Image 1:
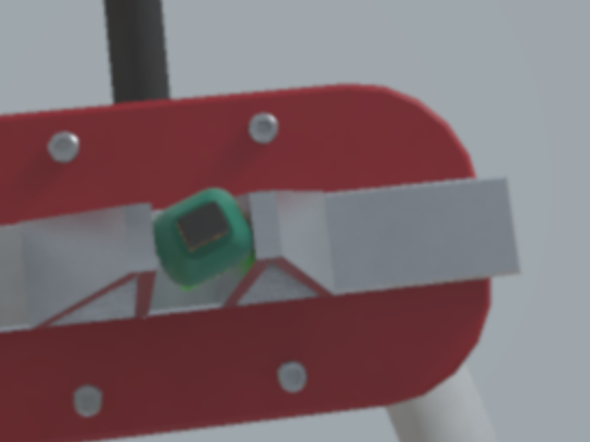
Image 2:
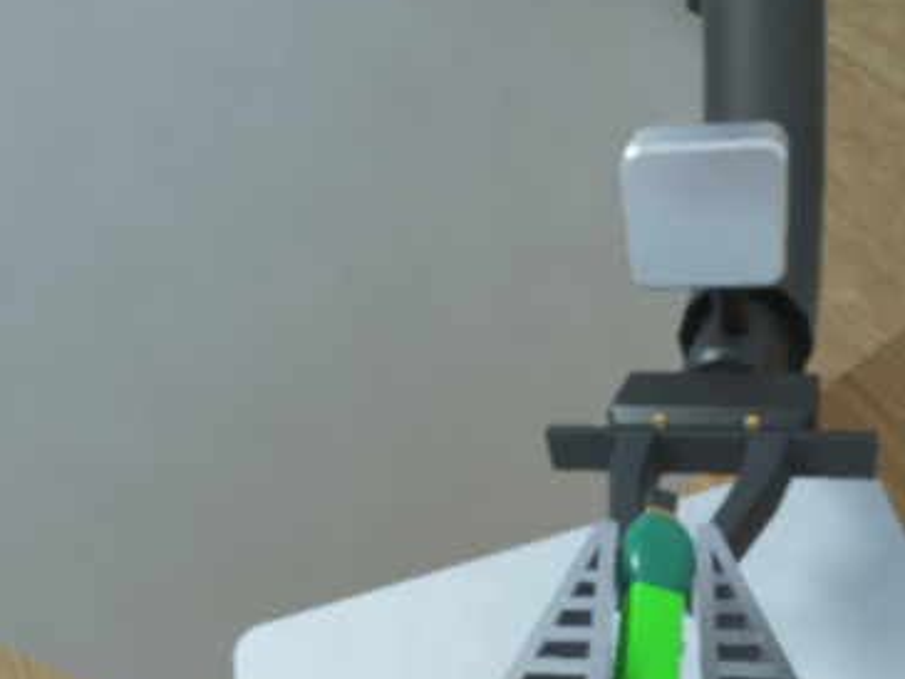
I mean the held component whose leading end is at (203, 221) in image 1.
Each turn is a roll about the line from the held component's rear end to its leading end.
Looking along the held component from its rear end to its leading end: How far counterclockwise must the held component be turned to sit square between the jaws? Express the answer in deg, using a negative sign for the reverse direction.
+21
